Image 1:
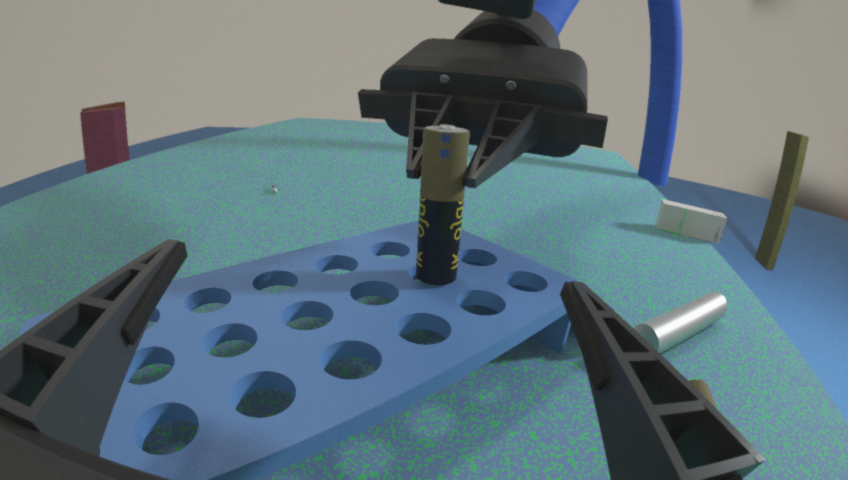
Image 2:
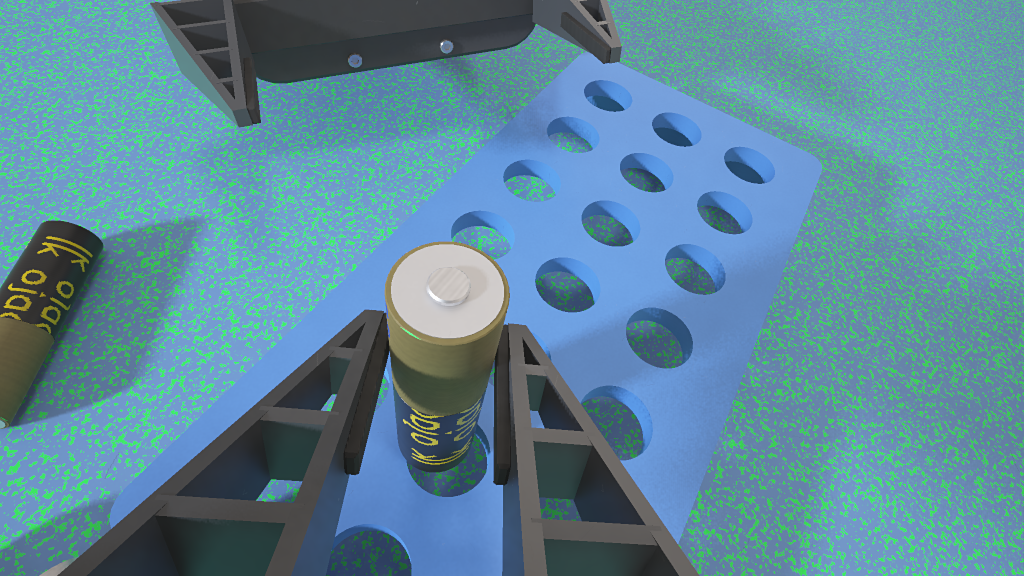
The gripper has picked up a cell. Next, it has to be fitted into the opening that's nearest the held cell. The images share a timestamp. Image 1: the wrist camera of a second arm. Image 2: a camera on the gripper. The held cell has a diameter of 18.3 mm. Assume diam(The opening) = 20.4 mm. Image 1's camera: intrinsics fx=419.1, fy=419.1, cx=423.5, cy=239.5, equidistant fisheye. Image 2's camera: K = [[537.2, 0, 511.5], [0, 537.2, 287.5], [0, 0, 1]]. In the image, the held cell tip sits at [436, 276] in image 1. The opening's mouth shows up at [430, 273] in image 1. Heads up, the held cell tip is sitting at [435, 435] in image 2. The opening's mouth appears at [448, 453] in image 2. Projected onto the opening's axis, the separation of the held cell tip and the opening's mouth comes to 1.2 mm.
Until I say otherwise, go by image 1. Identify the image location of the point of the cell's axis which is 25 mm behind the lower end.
[440, 223]

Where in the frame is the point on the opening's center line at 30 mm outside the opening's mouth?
[435, 210]

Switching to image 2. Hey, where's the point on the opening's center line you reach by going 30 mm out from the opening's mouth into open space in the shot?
[455, 407]

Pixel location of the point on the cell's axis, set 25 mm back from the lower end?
[439, 395]

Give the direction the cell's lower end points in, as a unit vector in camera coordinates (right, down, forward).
[-0.15, 0.55, 0.82]

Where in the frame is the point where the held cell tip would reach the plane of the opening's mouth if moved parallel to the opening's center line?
[435, 436]

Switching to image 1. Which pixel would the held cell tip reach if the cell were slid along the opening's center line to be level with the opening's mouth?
[435, 278]

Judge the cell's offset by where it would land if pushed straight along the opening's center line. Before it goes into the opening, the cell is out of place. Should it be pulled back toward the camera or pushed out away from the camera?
Pushed out

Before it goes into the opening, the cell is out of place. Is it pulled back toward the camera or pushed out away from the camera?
Pulled back

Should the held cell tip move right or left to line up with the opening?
Left

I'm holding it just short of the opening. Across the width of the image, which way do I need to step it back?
To the left.

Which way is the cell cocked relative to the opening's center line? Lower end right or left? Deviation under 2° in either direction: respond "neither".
neither
